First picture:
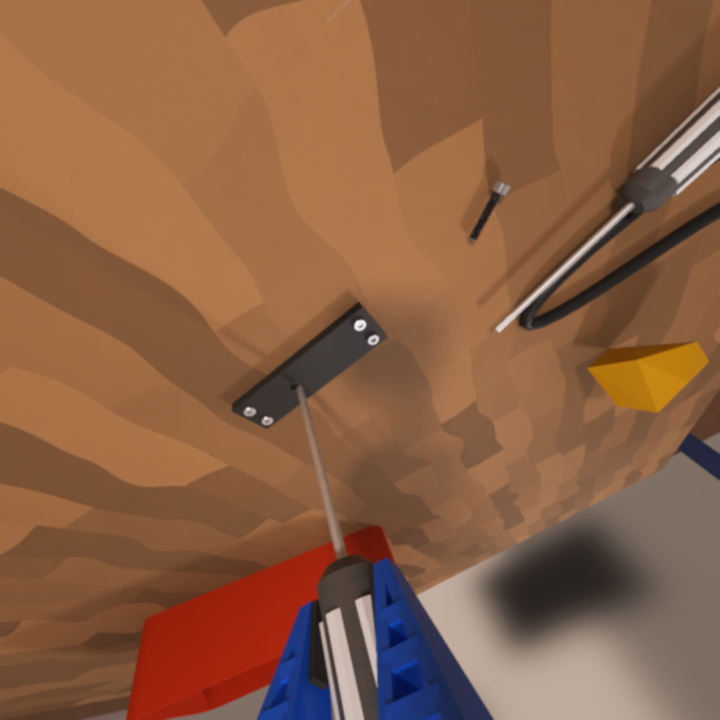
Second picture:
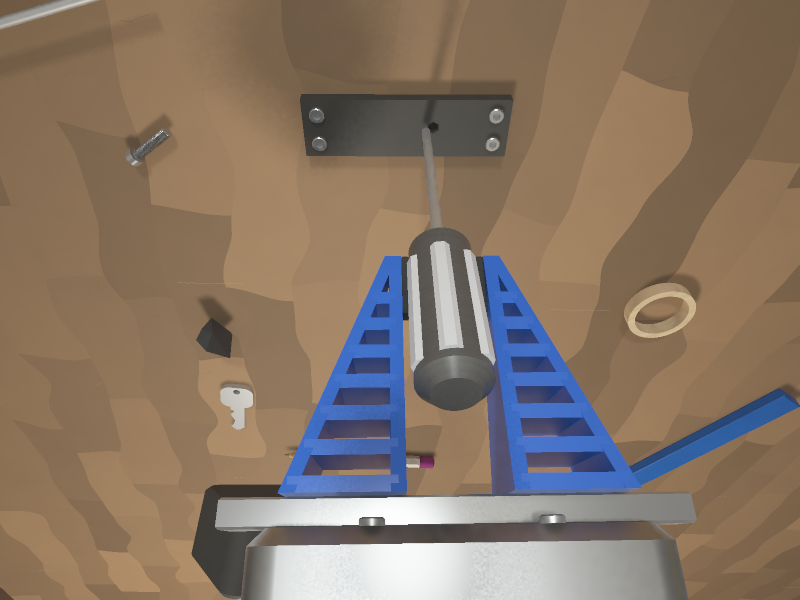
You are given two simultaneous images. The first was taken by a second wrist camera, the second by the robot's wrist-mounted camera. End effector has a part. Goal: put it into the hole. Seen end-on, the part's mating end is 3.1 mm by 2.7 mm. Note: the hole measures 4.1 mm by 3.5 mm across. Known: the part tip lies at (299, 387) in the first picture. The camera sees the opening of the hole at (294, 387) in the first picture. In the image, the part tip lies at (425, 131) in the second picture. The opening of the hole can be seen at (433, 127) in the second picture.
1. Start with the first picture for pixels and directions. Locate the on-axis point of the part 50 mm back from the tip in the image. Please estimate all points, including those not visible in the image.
(326, 493)

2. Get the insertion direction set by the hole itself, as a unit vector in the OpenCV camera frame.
[-0.29, -0.61, 0.74]

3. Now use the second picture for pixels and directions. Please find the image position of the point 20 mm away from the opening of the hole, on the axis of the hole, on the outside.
(437, 153)

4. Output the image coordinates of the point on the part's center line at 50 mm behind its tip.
(434, 205)

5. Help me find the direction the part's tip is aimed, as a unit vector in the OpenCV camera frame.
[-0.01, -0.67, 0.74]

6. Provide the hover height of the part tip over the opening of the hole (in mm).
2.6 mm

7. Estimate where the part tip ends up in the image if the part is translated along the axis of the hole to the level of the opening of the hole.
(425, 127)

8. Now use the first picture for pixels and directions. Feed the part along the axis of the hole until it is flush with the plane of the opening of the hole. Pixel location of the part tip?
(299, 384)

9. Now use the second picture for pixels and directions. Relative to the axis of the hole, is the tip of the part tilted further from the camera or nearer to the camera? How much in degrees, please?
further, 1 degree

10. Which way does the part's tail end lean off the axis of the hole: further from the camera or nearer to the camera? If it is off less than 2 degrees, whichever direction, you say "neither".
neither

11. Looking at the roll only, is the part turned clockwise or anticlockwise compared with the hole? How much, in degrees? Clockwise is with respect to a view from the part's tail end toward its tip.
Can't tell exactly from this view: probably between 13 degrees clockwise and 17 degrees anticlockwise. I'd look again from closer, or from another side.

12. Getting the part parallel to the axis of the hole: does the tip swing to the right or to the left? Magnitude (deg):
0 degrees

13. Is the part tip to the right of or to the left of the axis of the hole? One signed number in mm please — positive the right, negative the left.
-2.9

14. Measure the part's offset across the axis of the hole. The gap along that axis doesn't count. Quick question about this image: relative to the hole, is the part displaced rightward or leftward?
It's displaced leftward.
